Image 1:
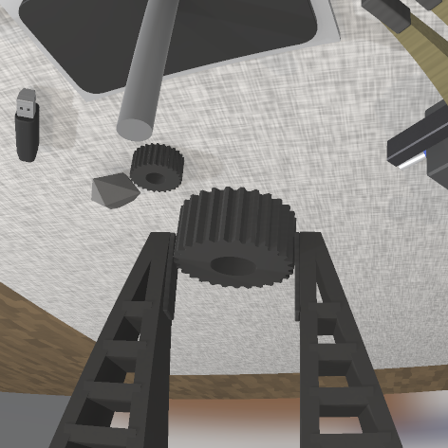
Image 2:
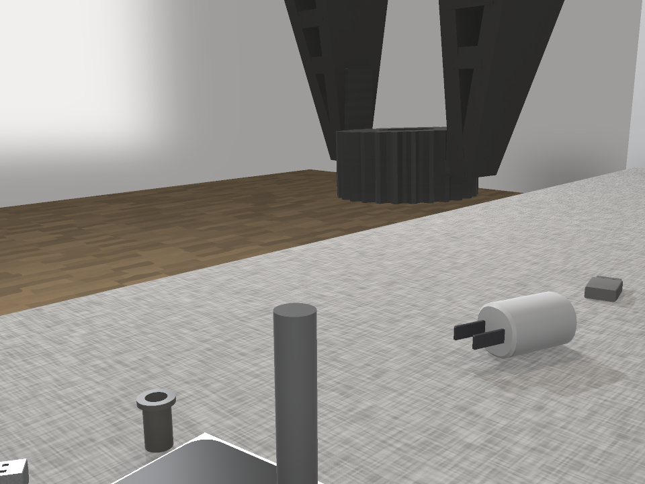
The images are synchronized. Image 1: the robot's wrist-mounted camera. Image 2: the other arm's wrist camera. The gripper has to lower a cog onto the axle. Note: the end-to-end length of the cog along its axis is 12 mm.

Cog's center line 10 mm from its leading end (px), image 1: (234, 256)
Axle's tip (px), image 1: (134, 130)
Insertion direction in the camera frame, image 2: [0.00, 0.97, 0.22]
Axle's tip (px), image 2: (294, 309)
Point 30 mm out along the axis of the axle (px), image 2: (293, 182)
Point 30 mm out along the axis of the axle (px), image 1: (117, 226)
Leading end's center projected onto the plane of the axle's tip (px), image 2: (403, 343)
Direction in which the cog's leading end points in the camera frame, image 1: [0.04, -0.90, 0.43]
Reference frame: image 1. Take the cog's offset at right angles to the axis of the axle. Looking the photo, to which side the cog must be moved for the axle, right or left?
Left
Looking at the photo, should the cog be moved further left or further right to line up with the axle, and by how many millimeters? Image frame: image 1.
Further left, 29 mm
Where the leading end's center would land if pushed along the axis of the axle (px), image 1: (244, 114)
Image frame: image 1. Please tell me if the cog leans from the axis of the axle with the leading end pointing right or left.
Right
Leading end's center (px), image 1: (238, 217)
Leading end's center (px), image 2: (406, 194)
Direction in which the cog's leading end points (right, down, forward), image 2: [0.03, 0.98, 0.19]
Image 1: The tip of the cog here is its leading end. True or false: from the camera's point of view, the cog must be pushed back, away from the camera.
True
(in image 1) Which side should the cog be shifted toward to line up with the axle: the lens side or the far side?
the far side
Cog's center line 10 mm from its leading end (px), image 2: (406, 142)
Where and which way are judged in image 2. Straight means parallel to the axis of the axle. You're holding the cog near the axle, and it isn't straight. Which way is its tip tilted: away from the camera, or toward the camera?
toward
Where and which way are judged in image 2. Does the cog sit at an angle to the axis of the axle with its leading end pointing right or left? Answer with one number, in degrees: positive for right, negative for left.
2
